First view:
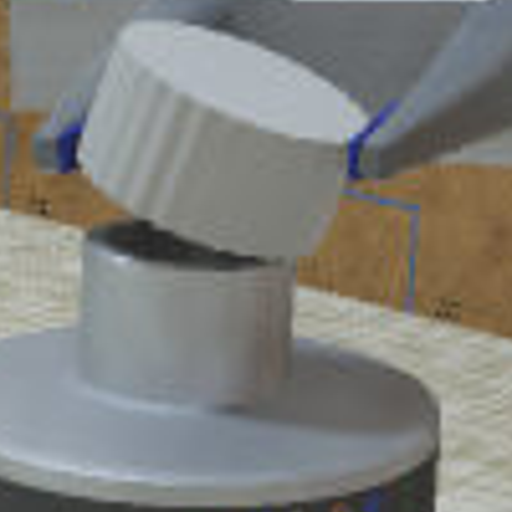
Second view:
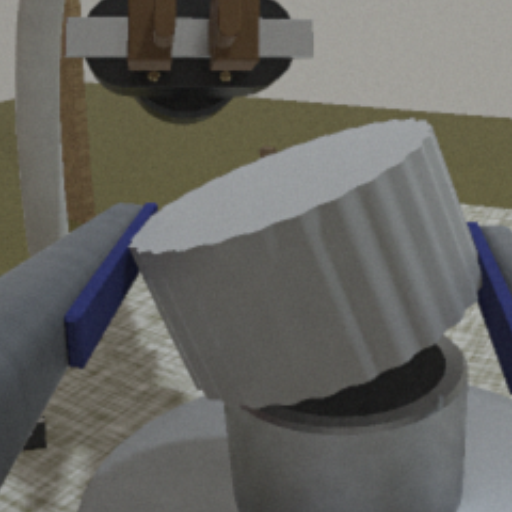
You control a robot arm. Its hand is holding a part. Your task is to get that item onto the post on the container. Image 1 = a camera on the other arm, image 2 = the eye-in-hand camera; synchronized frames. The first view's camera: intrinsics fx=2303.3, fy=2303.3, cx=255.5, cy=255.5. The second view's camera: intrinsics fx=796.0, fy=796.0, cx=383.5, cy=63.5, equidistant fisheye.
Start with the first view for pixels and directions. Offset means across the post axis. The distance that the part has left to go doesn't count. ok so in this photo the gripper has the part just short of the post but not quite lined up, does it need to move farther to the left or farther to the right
farther to the left
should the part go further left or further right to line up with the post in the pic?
further left
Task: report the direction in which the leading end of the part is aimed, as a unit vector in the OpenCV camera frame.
[-0.36, 0.86, 0.35]
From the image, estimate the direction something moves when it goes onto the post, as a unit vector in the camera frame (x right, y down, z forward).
[-0.05, 0.97, 0.25]
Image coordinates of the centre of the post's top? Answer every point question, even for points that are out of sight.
(189, 239)
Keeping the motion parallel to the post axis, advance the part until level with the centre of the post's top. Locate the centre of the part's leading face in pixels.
(197, 238)
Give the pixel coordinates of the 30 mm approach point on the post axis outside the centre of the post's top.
(199, 23)
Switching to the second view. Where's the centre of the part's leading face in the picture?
(335, 319)
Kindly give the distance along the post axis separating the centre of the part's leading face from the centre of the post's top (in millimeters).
6.2 mm
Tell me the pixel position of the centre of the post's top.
(344, 361)
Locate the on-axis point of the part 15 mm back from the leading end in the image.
(287, 203)
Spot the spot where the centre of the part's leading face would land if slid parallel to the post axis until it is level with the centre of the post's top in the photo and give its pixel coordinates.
(336, 365)
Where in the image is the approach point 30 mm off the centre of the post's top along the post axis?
(339, 117)
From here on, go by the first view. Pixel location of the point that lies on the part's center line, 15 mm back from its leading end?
(238, 97)
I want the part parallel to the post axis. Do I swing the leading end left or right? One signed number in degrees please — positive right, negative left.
18
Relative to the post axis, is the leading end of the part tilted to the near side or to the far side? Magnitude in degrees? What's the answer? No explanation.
Far side, 8°
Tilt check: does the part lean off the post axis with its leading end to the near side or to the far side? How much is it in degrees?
Far side, 8°
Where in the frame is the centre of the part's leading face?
(199, 194)
